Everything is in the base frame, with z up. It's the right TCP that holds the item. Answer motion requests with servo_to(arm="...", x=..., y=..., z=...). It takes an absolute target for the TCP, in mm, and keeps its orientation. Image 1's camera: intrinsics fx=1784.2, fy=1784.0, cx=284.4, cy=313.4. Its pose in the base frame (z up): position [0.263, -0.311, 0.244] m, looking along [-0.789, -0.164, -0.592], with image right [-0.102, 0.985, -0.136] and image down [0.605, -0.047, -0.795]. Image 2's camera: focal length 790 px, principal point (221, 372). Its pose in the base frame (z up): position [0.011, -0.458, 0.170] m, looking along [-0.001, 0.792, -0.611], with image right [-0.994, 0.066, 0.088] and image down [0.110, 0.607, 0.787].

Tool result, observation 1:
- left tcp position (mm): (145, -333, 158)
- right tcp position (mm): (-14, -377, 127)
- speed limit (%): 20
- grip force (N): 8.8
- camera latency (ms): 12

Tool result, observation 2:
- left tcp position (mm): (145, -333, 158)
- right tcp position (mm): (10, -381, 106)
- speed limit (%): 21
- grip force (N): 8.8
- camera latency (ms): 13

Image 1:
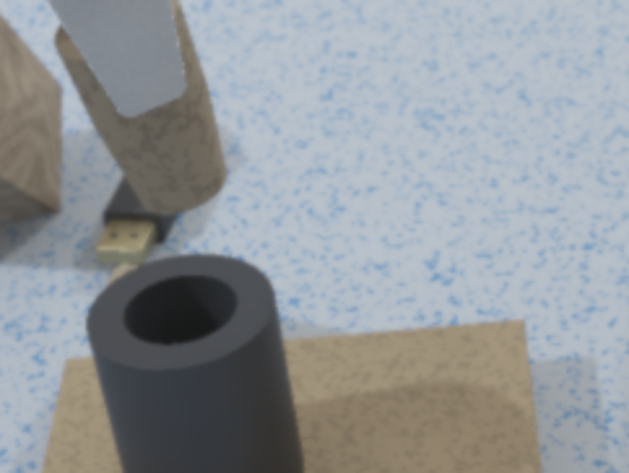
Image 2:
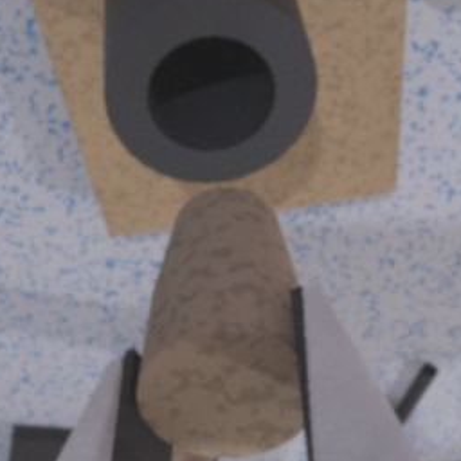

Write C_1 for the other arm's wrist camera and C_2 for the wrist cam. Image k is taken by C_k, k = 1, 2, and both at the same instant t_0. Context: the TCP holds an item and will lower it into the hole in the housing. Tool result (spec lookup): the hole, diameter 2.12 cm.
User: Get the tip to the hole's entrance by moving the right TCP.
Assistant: servo_to(arm="right", x=10, y=-386, z=79)

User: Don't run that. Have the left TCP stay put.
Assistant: servo_to(arm="left", x=145, y=-333, z=158)
